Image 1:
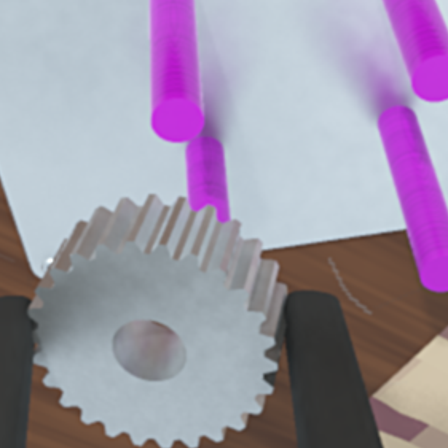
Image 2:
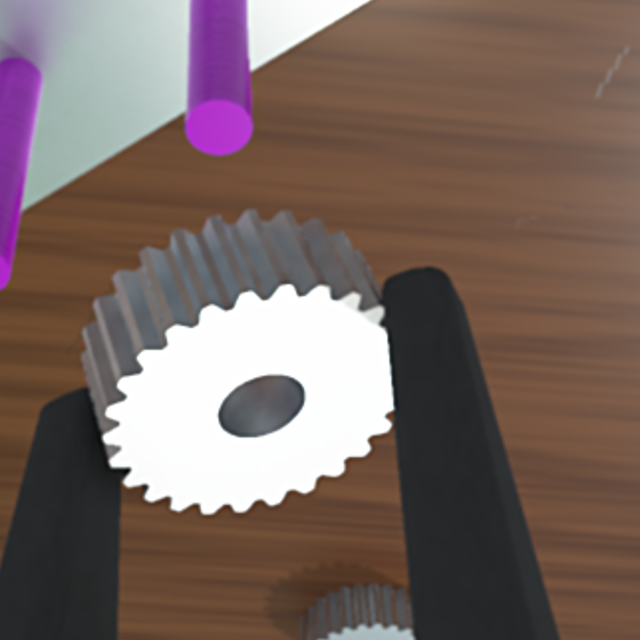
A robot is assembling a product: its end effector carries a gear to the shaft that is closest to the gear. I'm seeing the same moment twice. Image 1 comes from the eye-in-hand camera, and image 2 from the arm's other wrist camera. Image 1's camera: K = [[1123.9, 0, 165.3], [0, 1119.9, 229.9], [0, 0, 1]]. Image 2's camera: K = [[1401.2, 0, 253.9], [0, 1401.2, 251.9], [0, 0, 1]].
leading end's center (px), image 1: (169, 298)
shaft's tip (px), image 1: (177, 121)
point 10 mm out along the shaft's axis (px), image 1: (178, 158)
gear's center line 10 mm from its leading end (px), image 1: (151, 344)
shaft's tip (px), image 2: (218, 127)
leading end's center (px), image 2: (230, 328)
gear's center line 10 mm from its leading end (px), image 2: (257, 396)
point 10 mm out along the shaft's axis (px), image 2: (218, 175)
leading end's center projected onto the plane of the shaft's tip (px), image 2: (228, 112)
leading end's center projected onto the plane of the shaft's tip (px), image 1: (164, 129)

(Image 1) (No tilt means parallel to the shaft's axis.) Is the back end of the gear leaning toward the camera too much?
Yes

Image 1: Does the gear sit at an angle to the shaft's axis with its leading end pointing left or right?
right

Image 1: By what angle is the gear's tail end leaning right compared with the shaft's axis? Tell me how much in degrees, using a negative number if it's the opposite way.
-13

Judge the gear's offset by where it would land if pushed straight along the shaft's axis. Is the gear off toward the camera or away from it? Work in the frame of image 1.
away
